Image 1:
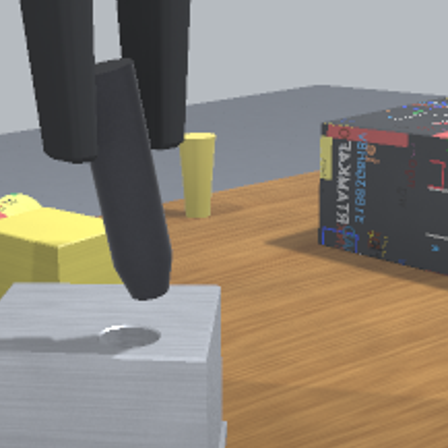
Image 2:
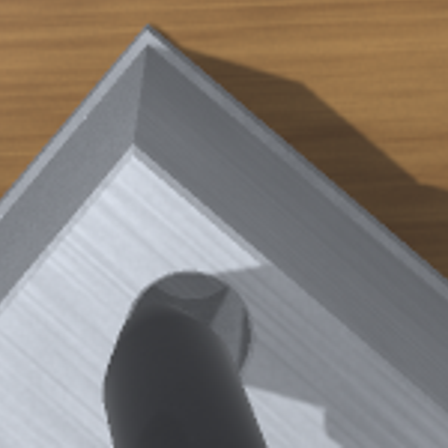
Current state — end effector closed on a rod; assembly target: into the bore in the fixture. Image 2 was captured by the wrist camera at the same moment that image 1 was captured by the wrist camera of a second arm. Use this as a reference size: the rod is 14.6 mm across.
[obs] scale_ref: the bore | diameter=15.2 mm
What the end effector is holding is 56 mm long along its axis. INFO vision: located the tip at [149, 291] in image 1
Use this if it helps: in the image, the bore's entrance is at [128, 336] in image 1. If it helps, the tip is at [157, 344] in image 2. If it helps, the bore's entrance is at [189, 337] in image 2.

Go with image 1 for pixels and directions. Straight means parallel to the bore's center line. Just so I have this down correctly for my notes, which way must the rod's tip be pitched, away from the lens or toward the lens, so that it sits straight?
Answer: Toward
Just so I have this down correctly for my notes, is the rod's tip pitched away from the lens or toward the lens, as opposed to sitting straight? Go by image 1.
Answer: Away
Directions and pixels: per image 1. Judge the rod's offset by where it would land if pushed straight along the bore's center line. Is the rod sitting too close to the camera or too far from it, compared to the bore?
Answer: Too close
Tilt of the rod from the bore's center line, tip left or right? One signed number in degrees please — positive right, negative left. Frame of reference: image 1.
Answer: 10
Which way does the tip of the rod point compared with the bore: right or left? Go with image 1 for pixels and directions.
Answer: Right
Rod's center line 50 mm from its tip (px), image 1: [106, 93]
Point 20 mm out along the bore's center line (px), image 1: [125, 259]
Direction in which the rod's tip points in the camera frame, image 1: [0.24, 0.90, 0.36]
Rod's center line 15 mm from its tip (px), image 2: [179, 416]
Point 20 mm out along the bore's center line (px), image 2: [186, 426]
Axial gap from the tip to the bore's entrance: 12.4 mm
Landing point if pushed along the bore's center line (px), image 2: [160, 295]
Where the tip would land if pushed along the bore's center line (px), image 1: [151, 339]
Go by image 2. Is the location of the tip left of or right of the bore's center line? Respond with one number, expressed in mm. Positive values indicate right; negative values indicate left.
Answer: -3.7
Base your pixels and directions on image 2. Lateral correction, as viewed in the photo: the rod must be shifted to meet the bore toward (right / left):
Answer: Right
